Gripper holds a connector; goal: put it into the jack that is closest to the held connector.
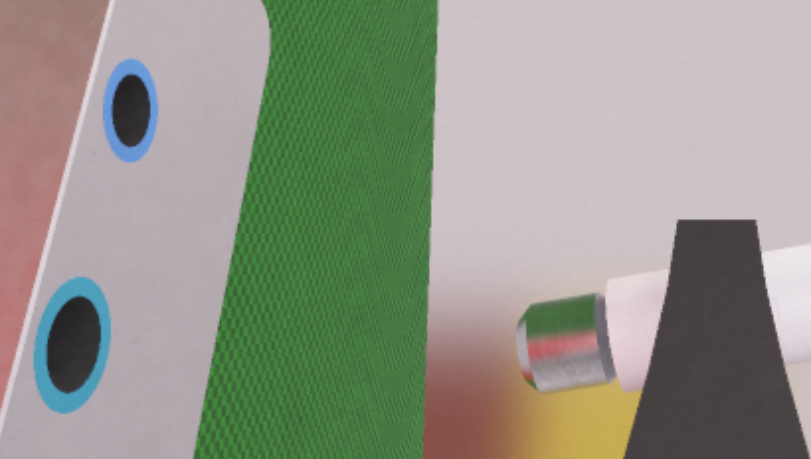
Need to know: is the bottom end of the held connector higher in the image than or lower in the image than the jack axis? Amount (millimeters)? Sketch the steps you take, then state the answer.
Tip at [525, 351], jack at [74, 344]
Gap along the axis ≈ 67.2 mm
Pushed straight in, it lands at [69, 351]
Its miss has a component of 7.0 px down in the image
Scale that way ≈ 7.0 px/mm
Offset = 7.0 / 7.0 = 1.0 mm
=> 1.0 mm lower
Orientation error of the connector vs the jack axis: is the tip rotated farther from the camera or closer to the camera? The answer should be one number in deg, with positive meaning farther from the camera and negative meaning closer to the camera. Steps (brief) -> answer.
If it were straight, the connector would be seen about 80° from end-on
It's seen about 76° from end-on
Its rear end leans 80 - 76 = 4° closer to the camera, so its tip points farther from the camera
=> 4
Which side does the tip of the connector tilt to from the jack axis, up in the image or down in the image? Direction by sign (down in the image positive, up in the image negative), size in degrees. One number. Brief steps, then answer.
Tip at [525, 351]
30 mm back along its center line: [725, 316]
If it were straight, that would be at [728, 351]
The difference has a component of 34.4 px up in the image
At about 6.98 px/mm, that's 34.4 / 6.98 = 4.9 mm
Its rear end leans asin(4.9 / 30) = 9° that way, so its tip points down in the image
=> 9
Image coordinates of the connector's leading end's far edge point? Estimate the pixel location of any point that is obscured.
[533, 350]
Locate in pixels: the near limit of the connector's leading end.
[517, 351]
